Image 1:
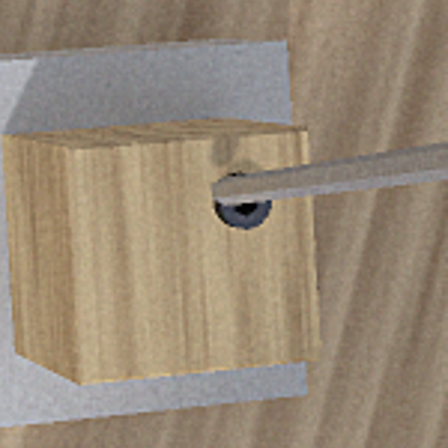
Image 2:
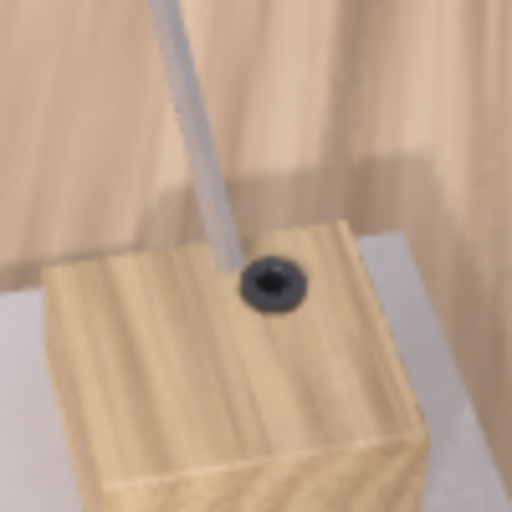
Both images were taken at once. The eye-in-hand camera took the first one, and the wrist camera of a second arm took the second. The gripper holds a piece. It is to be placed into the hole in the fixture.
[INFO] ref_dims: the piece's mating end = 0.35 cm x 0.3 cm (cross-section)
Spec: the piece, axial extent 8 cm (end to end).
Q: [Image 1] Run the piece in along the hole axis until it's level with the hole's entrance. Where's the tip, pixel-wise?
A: (214, 189)
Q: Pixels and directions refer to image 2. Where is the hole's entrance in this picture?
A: (273, 281)
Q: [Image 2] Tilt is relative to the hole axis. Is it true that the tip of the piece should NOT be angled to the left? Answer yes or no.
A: no
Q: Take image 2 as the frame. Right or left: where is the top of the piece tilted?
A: left
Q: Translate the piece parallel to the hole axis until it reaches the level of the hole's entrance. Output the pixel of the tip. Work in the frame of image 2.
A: (228, 275)
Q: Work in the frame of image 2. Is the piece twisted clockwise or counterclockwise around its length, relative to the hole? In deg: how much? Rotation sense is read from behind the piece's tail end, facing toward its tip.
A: Unclear from this view: probably between 22.0° clockwise and 6.0° counterclockwise. I'd look again from closer, or from another side.
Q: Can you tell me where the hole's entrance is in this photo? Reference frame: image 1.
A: (246, 201)
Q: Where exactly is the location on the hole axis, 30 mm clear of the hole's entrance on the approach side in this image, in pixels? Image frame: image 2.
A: (286, 75)
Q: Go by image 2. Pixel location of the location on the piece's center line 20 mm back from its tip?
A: (190, 110)
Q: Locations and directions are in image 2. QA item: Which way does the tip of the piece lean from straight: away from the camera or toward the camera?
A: The tip leans 10.1° toward the camera.
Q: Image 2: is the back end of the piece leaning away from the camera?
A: yes
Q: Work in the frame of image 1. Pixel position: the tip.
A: (223, 191)
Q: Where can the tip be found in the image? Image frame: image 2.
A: (229, 265)
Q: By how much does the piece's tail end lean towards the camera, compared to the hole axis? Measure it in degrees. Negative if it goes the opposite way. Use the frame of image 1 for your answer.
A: 13.6
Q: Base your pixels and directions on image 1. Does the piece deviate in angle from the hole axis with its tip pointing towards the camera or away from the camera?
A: Away
